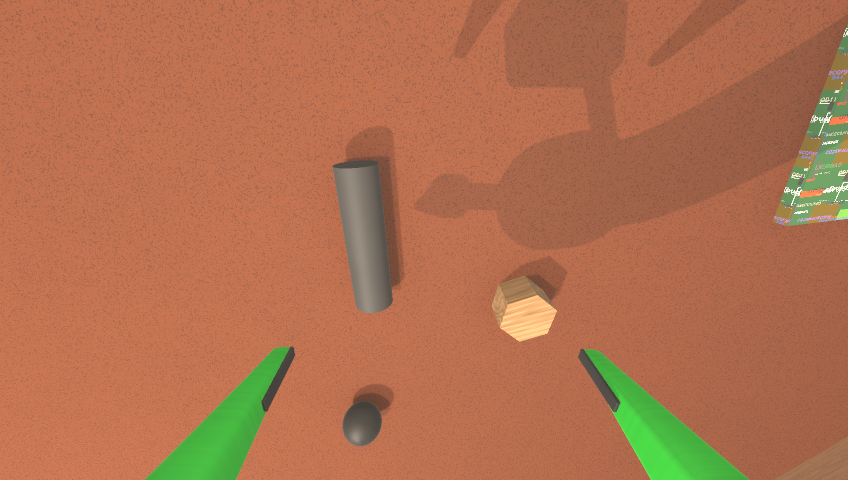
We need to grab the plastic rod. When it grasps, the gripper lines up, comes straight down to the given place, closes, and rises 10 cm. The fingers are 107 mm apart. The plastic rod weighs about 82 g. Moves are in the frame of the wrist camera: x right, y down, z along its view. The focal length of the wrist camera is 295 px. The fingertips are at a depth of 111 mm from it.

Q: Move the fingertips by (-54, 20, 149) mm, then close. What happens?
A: The fingers miss it, and close on air.
